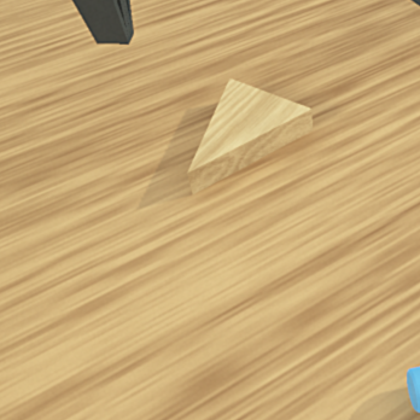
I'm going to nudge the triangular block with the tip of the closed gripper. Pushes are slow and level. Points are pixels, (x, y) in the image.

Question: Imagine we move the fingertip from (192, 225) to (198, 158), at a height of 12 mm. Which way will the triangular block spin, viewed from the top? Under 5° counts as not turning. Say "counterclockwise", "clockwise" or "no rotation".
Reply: clockwise
